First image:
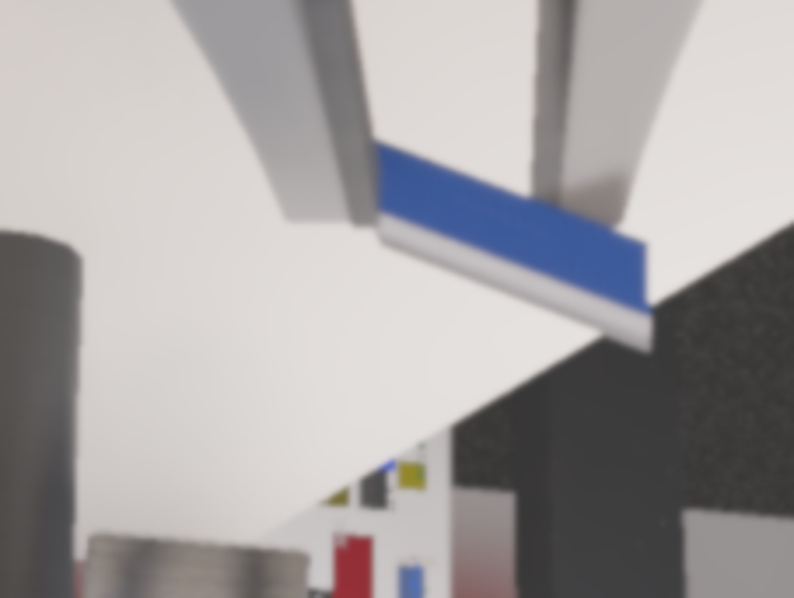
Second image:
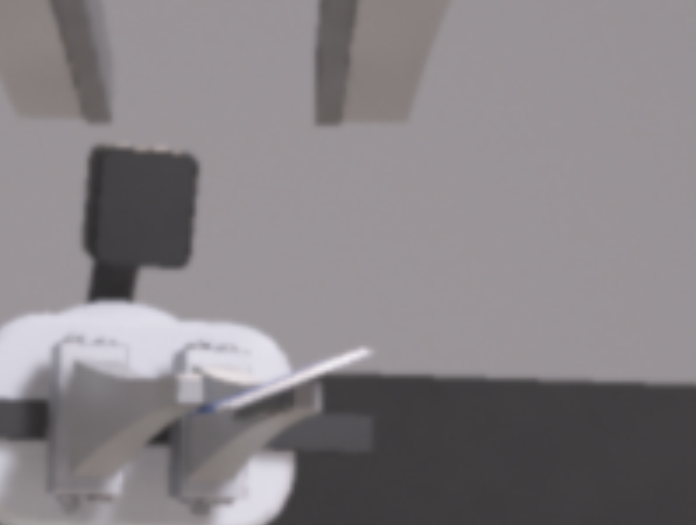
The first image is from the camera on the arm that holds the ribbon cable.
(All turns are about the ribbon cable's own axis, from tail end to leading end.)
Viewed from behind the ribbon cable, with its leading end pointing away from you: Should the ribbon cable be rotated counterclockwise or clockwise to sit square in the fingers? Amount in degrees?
counterclockwise, 23 degrees
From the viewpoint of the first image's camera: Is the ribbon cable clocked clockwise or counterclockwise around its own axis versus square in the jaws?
clockwise
